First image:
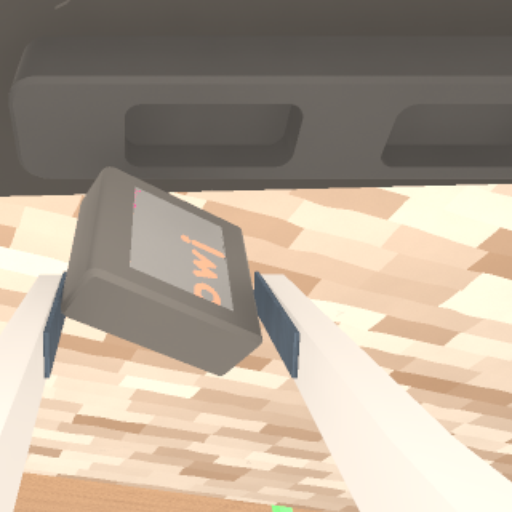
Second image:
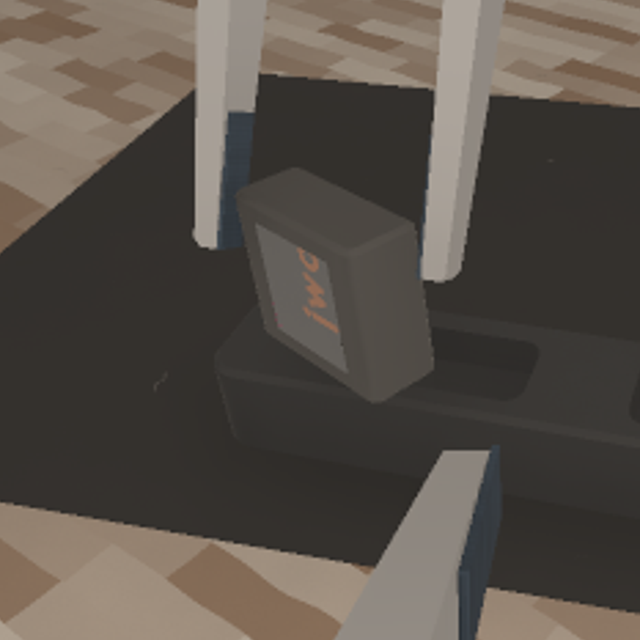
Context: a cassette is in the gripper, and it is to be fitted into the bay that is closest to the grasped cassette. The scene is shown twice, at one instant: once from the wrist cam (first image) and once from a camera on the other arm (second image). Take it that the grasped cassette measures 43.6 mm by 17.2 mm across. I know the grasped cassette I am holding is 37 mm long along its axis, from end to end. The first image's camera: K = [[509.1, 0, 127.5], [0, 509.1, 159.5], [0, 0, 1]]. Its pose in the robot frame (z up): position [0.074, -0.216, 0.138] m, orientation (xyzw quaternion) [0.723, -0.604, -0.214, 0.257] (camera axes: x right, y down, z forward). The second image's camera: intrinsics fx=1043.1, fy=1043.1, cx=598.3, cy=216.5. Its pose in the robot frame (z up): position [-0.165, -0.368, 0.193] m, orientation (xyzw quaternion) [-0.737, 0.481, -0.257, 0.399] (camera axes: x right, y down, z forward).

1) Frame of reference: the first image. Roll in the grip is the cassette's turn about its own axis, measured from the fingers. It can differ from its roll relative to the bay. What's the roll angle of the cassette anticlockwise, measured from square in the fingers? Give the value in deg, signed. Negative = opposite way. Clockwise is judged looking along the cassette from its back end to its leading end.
-29
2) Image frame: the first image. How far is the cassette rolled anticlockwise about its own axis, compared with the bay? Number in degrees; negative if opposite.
-29
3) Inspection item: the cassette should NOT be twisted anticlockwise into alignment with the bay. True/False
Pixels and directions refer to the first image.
False
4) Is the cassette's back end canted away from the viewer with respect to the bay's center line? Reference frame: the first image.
No
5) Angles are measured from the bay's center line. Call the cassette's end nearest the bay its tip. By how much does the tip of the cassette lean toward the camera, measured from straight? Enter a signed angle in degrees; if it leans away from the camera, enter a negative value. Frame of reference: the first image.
-5°
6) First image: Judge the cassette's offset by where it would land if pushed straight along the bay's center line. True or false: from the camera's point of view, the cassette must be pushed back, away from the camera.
False
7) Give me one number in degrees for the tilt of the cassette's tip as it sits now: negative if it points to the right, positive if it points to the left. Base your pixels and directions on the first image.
-2°
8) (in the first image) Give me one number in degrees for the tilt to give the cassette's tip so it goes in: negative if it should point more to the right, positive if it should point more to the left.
+2°
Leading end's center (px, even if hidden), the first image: (162, 216)
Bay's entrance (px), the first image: (211, 137)
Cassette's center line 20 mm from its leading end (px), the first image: (162, 270)
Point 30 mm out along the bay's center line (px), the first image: (227, 214)
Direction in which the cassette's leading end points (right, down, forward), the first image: [0.05, -0.57, 0.82]
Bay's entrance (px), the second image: (437, 357)
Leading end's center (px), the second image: (348, 351)
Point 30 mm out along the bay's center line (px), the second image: (425, 257)
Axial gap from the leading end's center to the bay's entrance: 14 mm
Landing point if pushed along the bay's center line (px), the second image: (356, 396)
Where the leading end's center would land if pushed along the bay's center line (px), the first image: (159, 183)
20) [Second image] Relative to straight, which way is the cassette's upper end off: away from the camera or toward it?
Its upper end is off away from the camera.
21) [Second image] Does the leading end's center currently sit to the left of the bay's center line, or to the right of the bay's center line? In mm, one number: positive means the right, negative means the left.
-20
